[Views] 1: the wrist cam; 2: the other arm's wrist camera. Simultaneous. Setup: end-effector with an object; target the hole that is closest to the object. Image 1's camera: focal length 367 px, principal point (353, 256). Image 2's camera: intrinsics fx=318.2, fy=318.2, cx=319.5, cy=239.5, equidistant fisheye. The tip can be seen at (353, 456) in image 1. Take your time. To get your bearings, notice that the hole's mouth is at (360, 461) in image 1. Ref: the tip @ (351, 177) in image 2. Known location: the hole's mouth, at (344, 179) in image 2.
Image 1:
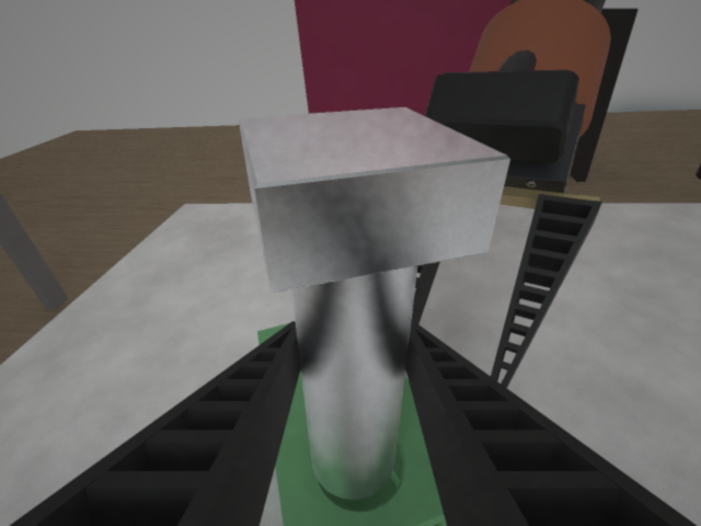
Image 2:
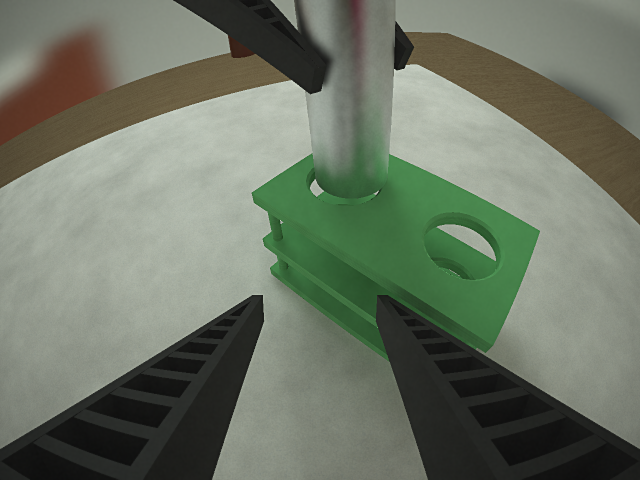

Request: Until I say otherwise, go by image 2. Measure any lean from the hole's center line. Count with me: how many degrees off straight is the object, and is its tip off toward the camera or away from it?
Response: 3 degrees, away from the camera.
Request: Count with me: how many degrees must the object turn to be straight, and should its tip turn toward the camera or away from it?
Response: 3 degrees, toward the camera.
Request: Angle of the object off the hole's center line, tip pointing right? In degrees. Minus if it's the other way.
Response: +3
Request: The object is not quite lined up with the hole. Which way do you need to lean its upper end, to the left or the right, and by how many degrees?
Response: To the right, 3°
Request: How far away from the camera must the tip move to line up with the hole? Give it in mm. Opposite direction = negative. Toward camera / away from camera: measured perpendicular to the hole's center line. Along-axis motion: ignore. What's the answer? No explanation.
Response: -0.6
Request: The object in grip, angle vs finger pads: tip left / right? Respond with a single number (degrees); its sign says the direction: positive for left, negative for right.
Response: 0
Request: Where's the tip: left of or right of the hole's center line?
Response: Right
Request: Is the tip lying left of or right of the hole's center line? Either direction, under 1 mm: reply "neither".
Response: Right
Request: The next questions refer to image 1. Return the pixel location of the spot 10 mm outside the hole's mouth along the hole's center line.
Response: (358, 446)
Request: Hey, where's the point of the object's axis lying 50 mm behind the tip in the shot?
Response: (353, 367)
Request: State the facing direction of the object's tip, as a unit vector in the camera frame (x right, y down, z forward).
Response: [0.00, 0.84, 0.55]
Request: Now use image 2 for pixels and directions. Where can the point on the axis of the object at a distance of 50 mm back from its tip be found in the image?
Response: (348, 68)
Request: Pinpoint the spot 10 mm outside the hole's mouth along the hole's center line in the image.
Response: (345, 160)
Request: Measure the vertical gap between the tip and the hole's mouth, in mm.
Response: 1.0 mm
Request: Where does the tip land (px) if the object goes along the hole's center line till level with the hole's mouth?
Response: (351, 179)
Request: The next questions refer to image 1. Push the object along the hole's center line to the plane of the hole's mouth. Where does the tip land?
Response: (353, 458)
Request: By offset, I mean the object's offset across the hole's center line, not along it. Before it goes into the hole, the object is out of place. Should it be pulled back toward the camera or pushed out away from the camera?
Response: Pulled back
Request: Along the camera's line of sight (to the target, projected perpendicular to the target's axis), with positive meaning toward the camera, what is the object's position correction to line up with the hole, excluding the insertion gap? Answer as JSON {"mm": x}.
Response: {"mm": 1.5}
